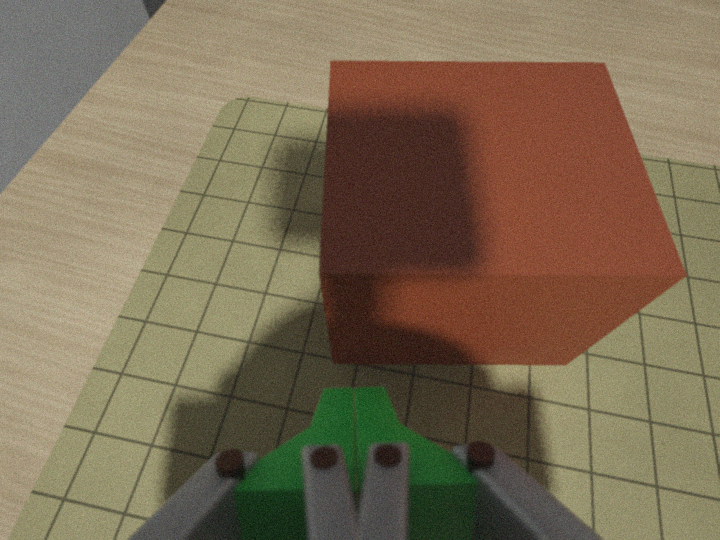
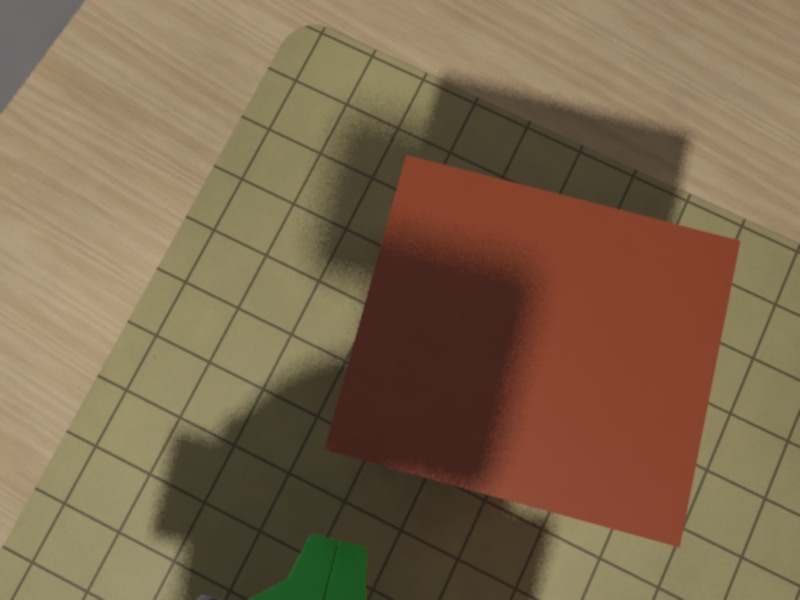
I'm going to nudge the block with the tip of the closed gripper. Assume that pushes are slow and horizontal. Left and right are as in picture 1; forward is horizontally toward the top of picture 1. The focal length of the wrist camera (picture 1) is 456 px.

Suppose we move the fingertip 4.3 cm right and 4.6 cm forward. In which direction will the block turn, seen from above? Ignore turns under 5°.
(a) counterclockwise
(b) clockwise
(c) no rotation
a
